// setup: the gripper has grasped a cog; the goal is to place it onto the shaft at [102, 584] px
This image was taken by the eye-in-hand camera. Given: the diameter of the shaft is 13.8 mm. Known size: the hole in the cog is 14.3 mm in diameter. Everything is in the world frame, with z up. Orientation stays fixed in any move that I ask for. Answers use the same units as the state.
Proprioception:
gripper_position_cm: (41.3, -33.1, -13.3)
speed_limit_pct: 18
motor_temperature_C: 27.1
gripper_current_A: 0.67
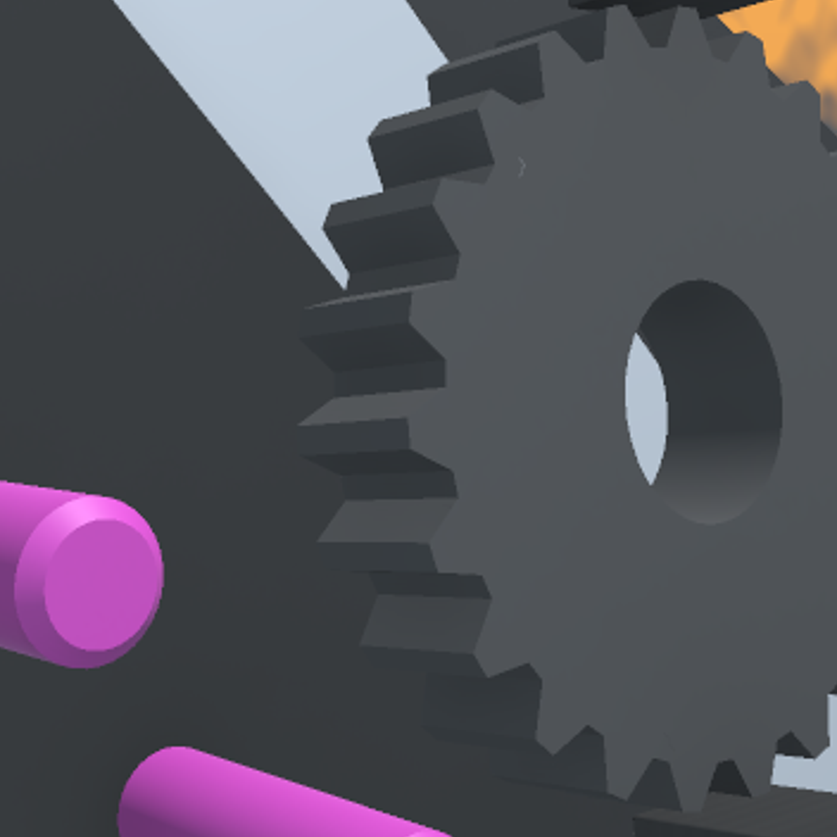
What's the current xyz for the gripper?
(41.3, -33.1, -13.3)
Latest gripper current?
0.67 A
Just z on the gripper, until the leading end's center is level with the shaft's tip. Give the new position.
(41.3, -33.1, -17.7)
